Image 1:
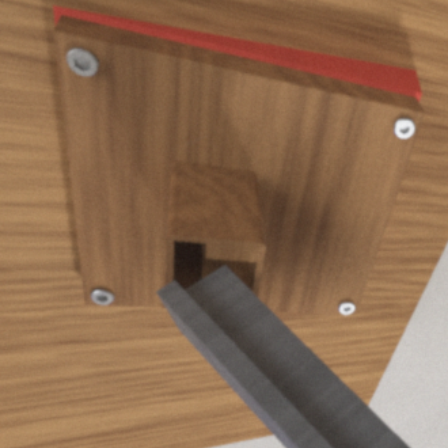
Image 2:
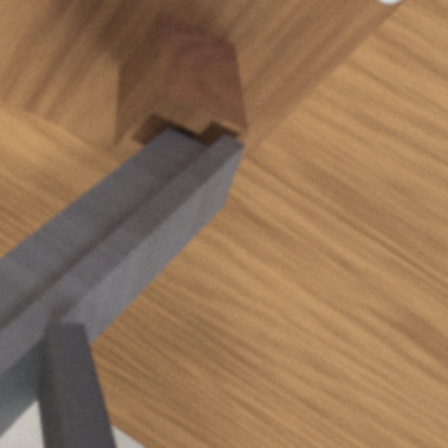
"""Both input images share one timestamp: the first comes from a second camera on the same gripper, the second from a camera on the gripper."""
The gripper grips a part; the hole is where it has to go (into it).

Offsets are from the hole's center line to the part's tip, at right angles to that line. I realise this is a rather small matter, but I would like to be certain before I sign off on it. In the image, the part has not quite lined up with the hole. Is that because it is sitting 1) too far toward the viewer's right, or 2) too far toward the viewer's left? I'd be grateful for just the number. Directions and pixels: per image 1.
2
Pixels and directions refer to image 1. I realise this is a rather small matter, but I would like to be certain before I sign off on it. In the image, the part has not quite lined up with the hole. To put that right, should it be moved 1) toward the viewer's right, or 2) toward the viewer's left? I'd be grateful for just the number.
1
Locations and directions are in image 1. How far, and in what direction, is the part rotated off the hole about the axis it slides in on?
20.9 degrees counterclockwise
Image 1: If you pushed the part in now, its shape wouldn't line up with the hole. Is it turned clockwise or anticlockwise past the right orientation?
It's turned anticlockwise past it.
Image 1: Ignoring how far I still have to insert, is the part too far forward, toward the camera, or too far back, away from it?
It's too far back.
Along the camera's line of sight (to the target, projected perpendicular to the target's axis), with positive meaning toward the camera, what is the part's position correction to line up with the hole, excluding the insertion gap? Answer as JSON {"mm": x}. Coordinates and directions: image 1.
{"mm": 2.0}
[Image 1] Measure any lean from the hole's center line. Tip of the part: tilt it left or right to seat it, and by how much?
Right by 31.7°
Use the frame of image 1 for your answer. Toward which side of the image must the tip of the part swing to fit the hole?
Right
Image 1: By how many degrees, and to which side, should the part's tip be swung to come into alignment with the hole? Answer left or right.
31.7 degrees, right
